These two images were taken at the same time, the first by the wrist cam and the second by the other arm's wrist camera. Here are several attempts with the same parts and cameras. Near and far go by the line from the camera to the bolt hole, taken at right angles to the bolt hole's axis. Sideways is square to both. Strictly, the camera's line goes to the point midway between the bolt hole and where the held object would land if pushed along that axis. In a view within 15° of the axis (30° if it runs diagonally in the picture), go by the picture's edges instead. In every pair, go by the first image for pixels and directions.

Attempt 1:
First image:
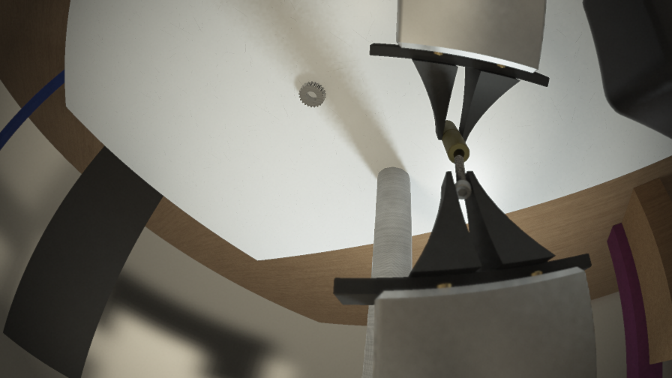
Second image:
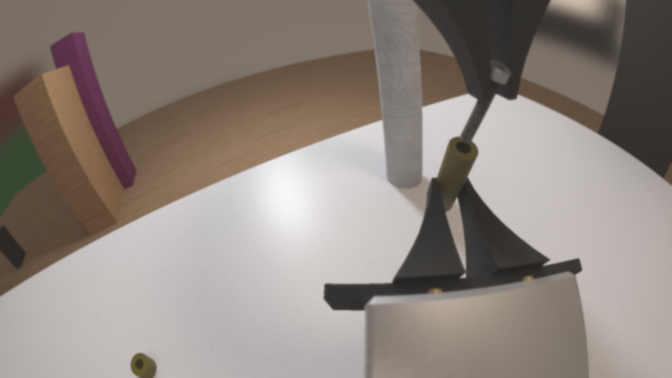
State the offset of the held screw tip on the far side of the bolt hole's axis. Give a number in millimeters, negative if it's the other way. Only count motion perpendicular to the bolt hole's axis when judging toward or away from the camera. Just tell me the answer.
1.1
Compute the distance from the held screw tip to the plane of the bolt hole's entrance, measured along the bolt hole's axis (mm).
2.9 mm

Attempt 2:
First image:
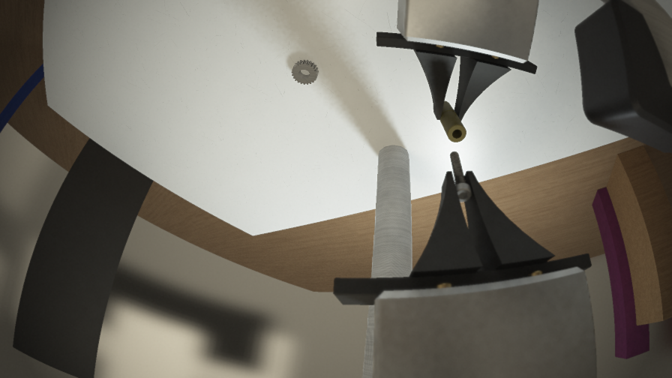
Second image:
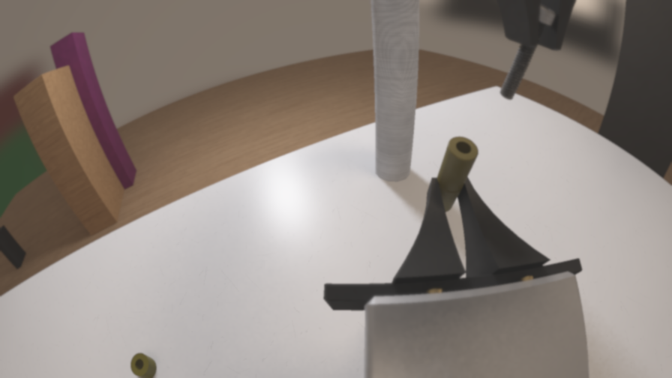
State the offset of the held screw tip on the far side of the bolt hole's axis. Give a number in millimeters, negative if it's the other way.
-5.4
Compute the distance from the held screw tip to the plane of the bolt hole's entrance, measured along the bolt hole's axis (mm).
25.3 mm
